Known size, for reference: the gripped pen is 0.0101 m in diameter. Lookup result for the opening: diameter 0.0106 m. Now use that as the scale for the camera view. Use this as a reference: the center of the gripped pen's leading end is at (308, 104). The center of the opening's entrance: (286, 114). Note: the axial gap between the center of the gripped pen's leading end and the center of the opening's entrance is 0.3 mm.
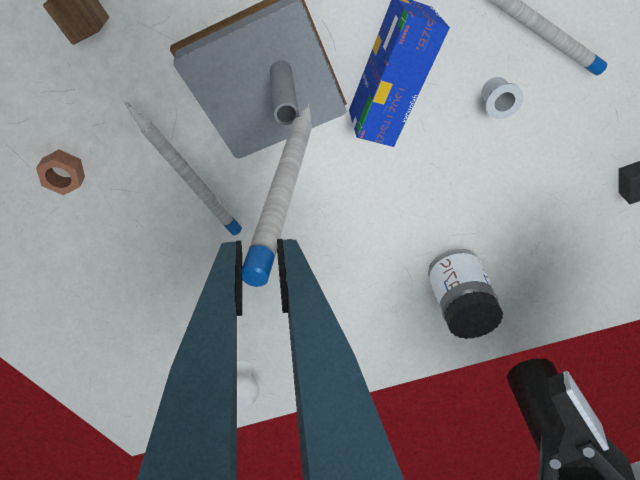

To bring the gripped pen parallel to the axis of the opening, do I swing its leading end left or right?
left
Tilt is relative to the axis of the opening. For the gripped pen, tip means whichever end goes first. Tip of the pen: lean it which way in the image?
Left
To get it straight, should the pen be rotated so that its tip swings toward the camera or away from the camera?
Toward the camera
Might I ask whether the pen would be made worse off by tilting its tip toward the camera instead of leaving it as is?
No
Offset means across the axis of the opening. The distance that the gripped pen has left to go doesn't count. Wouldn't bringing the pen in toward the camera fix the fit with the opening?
No
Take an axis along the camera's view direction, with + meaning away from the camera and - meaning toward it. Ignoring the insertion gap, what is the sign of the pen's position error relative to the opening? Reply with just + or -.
-
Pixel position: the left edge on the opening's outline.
(277, 115)
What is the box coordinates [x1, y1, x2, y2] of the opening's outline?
[276, 105, 296, 122]
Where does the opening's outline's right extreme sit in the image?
(296, 112)
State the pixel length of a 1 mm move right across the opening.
1.8
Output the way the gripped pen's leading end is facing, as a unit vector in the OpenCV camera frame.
[0.13, -0.67, 0.73]
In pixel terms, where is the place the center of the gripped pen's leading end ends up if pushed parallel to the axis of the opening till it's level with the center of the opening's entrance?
(308, 104)
